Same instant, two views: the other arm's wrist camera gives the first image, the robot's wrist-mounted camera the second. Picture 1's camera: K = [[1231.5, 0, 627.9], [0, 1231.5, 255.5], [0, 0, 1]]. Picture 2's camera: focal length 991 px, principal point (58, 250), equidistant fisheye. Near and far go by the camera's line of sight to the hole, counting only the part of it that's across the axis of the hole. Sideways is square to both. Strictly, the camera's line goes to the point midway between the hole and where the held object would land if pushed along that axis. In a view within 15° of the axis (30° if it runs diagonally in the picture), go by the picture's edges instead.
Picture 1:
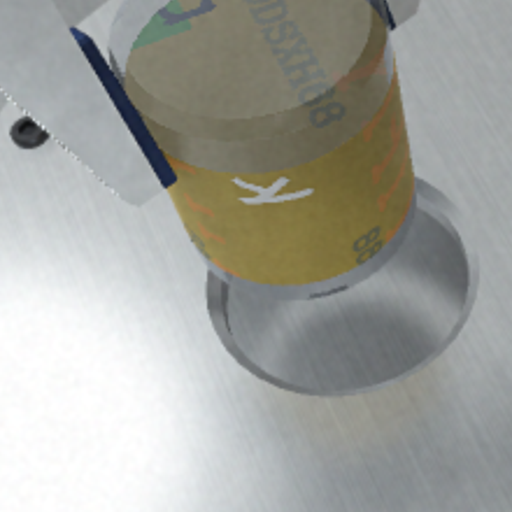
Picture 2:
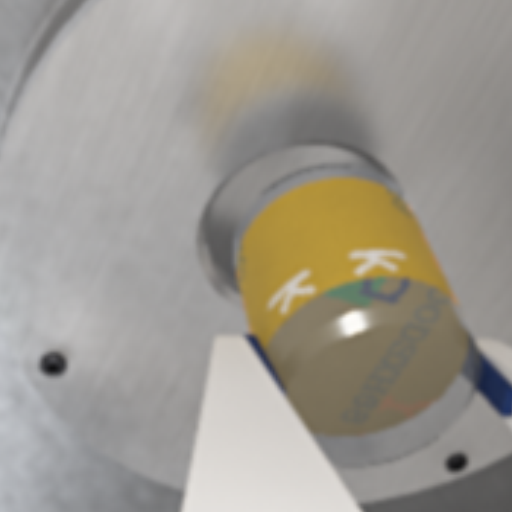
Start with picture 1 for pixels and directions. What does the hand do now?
Move the held piece 3 mm right and 7 mm towards the camera. Then slide it straight in.
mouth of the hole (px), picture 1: (344, 273)
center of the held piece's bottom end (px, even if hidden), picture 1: (305, 209)
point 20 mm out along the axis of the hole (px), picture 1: (326, 210)
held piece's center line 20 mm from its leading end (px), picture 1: (283, 137)
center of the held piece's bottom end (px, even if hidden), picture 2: (323, 237)
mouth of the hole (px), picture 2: (304, 235)
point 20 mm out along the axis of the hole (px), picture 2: (323, 294)
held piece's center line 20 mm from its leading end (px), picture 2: (345, 300)
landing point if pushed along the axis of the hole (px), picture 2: (311, 205)
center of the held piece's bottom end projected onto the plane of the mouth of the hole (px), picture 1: (316, 245)
